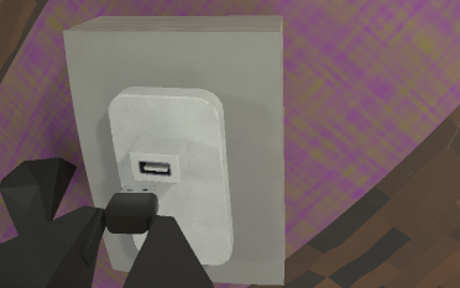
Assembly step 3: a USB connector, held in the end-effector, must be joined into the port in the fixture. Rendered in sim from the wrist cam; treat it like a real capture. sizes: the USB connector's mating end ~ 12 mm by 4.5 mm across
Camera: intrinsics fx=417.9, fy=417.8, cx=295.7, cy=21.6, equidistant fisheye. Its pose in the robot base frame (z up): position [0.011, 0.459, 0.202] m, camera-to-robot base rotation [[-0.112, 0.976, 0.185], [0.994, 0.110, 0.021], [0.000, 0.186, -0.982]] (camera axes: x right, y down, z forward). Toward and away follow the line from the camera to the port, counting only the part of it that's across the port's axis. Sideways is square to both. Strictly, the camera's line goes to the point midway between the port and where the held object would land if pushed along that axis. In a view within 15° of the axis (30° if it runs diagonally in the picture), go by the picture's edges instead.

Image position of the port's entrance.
[154, 168]
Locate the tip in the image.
[140, 191]
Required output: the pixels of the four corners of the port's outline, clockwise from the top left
[138, 161], [168, 164], [170, 175], [140, 172]
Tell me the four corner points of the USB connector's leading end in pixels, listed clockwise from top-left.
[123, 185], [155, 185], [156, 196], [124, 196]
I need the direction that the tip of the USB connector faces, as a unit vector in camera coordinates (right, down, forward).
[-0.22, 0.07, 0.97]
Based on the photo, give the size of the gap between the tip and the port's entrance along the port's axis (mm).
17 mm
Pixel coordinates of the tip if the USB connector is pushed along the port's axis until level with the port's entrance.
[153, 168]
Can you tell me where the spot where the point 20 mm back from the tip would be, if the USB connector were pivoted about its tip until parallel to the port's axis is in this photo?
[121, 223]
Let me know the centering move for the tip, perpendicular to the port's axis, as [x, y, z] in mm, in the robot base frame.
[0.0, 0.3, 0.0]
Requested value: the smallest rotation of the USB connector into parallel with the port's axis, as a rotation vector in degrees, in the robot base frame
[11, 16, 0]
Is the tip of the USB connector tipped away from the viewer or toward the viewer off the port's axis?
Away
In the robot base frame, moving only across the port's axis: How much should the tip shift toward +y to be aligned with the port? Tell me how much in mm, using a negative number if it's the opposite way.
0
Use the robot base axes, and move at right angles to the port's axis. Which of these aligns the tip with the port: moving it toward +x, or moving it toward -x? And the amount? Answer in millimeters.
0 mm
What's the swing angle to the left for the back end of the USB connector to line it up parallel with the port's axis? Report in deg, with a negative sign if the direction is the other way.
3
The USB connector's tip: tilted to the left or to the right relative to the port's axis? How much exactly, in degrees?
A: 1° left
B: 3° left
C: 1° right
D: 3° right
B
